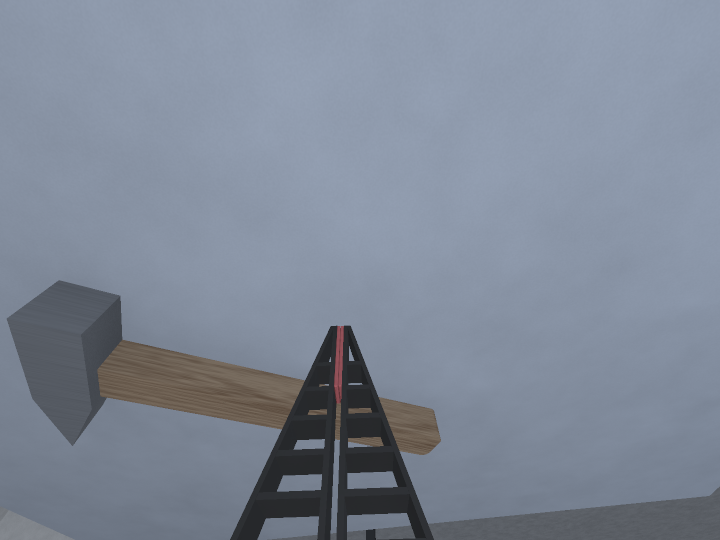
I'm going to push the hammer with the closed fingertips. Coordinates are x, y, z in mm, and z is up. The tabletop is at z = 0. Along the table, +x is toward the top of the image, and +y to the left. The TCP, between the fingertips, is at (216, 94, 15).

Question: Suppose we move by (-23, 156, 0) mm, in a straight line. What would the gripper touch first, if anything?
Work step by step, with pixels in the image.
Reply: Path of the gripper's tip: (341, 334) to (30, 372)
Height above the table: 15 mm to 15 mm
After 104 mm, a finger hits the hammer at (120, 374).
Answer: The hammer

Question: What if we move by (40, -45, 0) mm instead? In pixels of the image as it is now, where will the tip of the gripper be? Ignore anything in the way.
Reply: (451, 260)
